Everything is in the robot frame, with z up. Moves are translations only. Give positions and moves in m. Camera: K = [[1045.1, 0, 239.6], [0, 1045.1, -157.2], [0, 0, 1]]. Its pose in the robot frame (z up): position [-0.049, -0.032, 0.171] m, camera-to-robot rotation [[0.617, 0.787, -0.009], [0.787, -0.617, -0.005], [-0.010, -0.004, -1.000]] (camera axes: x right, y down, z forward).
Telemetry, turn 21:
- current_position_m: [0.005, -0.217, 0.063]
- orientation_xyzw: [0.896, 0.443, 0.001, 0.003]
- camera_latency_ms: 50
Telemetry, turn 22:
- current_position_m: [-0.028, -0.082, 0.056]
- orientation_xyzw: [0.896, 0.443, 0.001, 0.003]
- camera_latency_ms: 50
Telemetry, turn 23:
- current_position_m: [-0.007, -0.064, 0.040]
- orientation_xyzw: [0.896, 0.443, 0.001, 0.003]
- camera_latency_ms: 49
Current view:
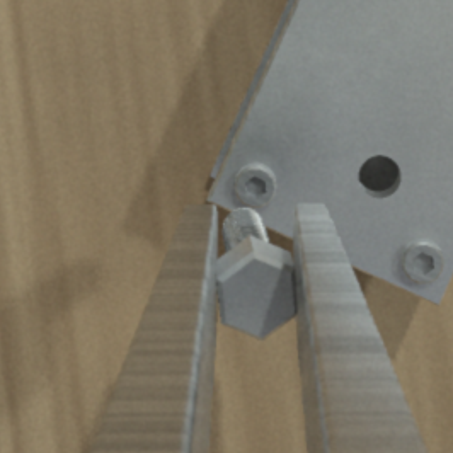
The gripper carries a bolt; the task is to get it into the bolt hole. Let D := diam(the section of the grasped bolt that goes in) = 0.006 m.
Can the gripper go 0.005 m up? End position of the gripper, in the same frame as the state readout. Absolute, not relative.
[-0.007, -0.064, 0.045]
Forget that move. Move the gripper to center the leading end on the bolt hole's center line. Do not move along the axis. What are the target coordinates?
[0.002, -0.046, 0.040]
